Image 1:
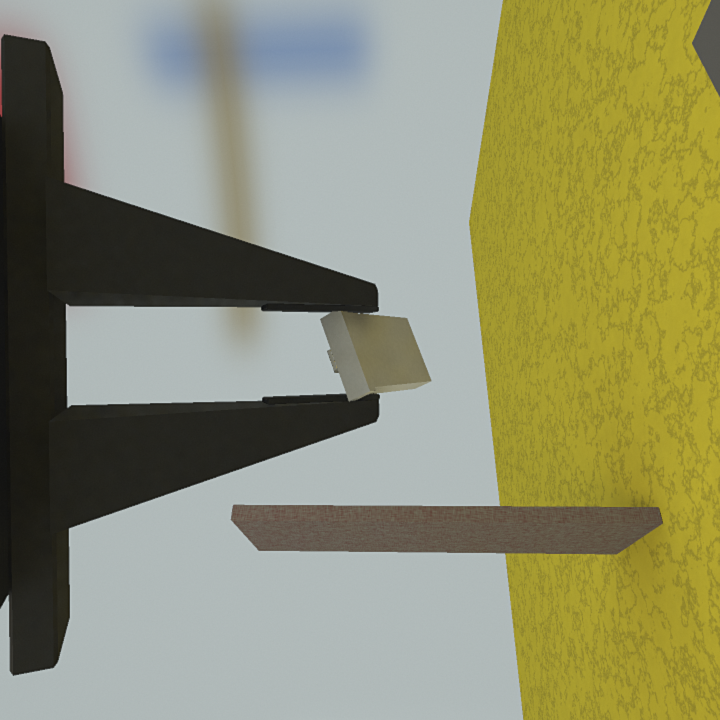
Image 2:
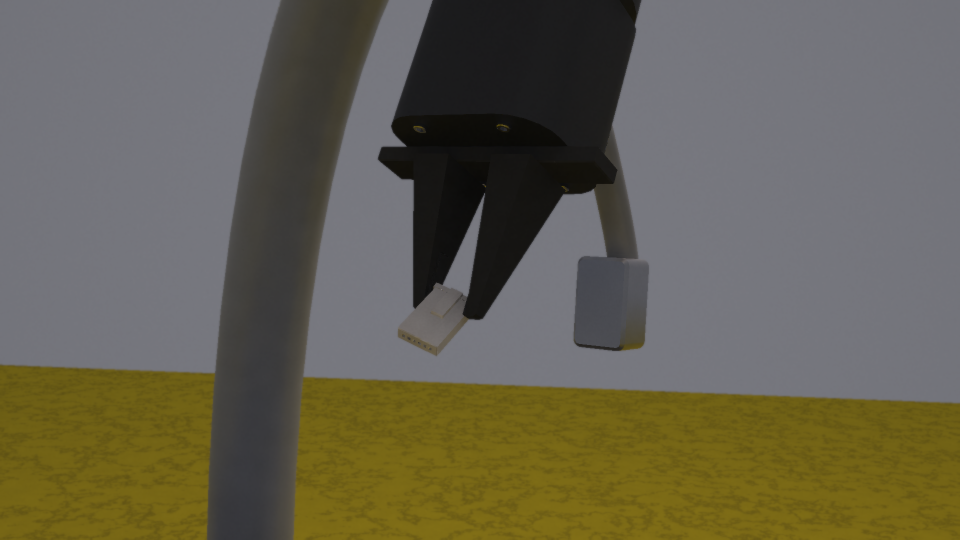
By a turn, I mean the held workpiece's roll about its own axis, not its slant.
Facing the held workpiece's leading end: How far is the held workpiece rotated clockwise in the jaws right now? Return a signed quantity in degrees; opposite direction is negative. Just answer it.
23
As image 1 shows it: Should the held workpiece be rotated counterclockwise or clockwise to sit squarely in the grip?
clockwise
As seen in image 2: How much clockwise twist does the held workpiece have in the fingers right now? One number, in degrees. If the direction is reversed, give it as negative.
23
